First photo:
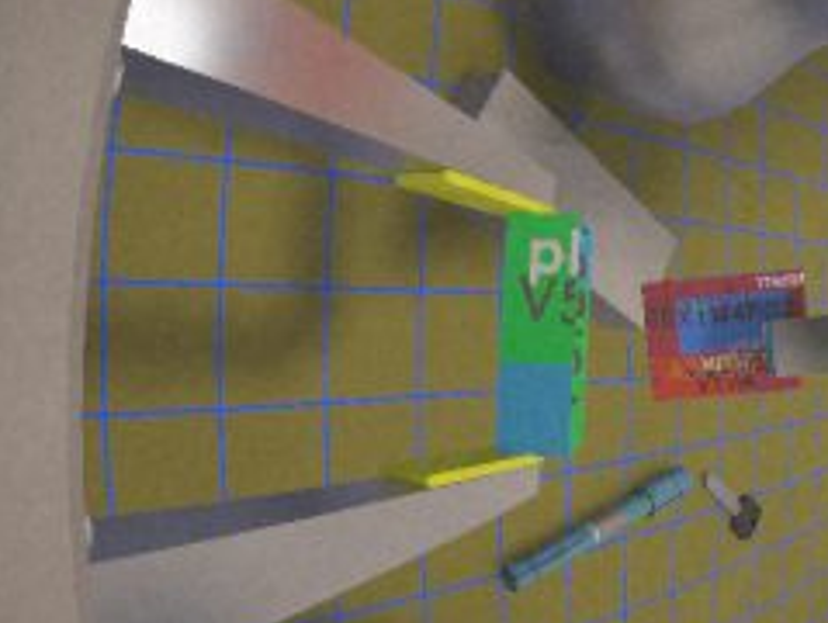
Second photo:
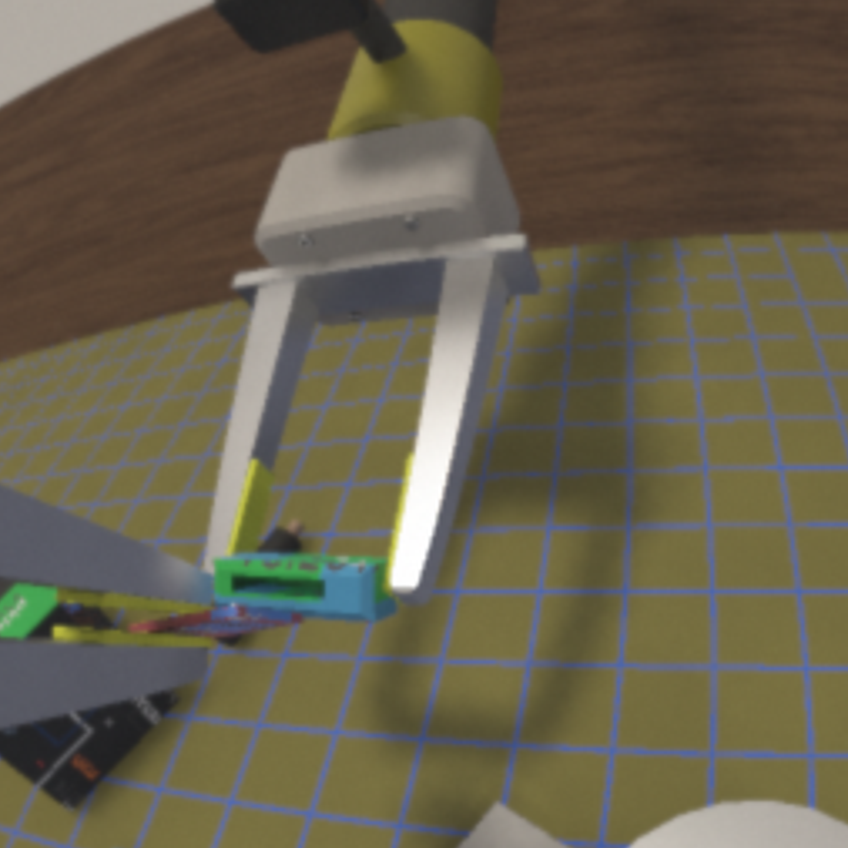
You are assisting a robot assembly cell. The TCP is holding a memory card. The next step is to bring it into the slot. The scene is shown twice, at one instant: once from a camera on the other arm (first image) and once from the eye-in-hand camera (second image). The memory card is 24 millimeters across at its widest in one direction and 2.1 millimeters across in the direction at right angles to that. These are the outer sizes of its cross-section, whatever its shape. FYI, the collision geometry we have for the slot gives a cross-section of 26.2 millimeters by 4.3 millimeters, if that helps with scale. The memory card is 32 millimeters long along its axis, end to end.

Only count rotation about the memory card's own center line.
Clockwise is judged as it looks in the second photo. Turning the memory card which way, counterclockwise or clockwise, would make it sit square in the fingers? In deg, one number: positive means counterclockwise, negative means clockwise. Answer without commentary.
-13
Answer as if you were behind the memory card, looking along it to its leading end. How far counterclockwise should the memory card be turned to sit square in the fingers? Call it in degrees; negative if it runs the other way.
-13
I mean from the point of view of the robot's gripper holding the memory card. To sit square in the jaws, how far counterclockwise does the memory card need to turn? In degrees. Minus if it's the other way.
-13
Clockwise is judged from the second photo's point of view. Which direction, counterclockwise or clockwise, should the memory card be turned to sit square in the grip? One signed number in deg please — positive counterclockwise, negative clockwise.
-13
